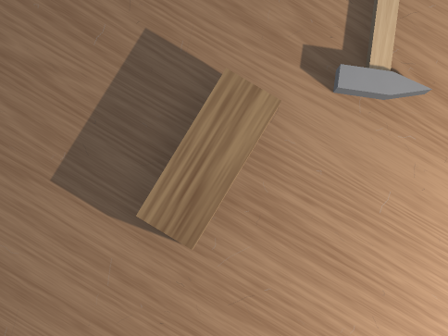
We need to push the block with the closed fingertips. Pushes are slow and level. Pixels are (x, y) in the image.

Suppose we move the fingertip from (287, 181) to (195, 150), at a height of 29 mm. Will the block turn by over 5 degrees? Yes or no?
Yes
